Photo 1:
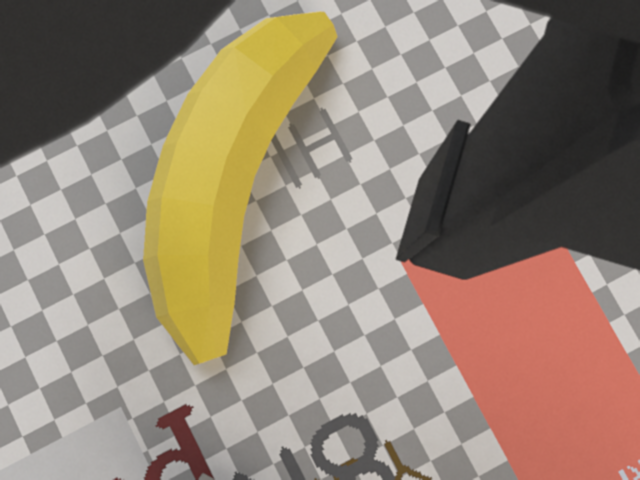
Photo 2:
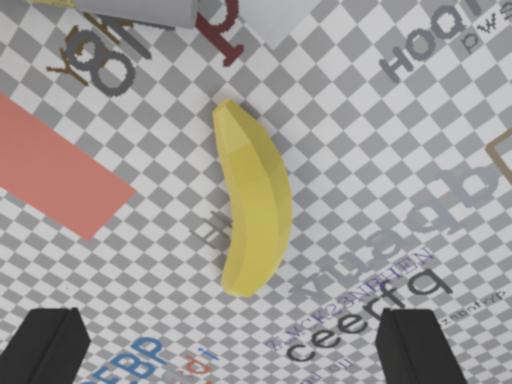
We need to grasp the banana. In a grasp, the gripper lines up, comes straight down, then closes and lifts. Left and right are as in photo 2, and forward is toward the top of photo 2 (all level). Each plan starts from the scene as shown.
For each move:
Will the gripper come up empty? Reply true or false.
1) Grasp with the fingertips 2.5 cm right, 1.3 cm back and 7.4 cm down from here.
false
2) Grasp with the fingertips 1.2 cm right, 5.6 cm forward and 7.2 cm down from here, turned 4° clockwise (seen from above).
true
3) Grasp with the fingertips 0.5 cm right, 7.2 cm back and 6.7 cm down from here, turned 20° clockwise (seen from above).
true
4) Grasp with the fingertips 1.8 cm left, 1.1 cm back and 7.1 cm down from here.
false
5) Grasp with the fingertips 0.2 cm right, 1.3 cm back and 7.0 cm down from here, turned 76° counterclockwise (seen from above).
true
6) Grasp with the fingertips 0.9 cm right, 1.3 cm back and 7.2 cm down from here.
false
